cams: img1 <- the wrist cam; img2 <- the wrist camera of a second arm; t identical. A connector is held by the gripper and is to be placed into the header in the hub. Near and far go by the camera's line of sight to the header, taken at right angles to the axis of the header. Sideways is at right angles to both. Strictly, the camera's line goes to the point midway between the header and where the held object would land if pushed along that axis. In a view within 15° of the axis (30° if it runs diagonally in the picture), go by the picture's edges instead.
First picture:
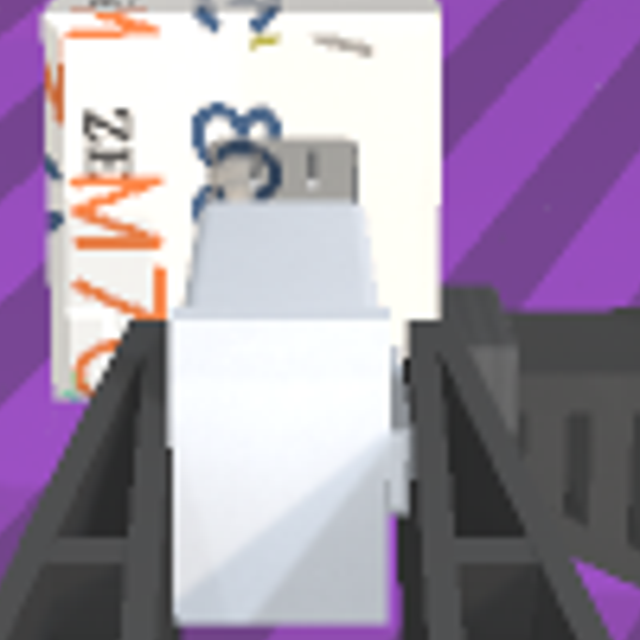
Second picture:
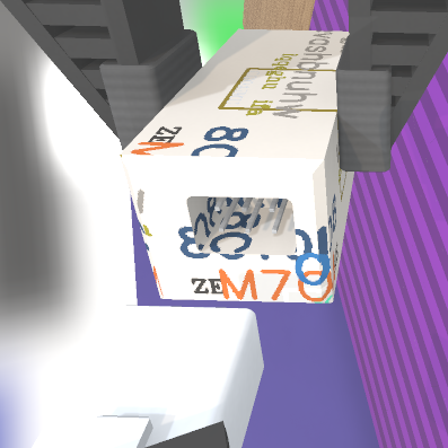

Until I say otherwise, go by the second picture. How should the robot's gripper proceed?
It's lined up and straight, so guide it straight in.
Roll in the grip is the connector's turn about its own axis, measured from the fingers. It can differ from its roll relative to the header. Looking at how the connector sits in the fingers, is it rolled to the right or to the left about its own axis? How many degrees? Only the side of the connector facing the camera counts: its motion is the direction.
0.0°
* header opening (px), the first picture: (283, 243)
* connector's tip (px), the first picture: (282, 318)
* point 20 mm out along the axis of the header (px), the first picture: (282, 318)
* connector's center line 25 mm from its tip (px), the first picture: (280, 445)
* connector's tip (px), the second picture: (194, 337)
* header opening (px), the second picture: (243, 226)
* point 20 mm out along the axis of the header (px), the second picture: (194, 337)
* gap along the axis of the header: 20 mm
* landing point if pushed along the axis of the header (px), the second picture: (243, 226)
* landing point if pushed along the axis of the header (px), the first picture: (283, 243)
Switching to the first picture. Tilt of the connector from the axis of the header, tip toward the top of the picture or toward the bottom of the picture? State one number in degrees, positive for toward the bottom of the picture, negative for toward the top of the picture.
0.0
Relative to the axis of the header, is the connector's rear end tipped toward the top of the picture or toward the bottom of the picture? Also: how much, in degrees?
0.0°
